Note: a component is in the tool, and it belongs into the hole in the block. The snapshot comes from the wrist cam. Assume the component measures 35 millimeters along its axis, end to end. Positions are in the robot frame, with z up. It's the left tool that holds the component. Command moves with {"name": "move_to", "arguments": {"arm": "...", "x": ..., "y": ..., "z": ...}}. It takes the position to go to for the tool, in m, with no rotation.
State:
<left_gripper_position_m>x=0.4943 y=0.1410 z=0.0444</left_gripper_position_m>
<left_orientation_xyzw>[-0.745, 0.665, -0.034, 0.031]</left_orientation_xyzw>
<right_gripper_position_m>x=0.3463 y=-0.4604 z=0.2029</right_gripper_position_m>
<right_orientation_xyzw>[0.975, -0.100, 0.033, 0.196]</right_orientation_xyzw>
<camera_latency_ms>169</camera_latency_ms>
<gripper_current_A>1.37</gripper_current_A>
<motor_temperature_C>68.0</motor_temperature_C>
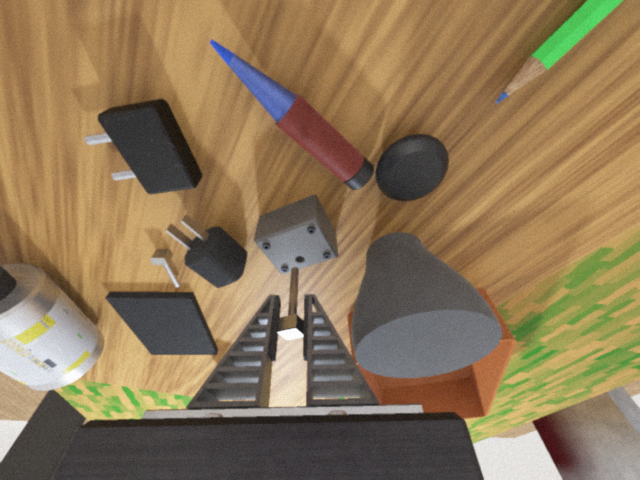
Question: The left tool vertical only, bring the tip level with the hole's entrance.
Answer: {"name": "move_to", "arguments": {"arm": "left", "x": 0.4943, "y": 0.1410, "z": 0.0258}}
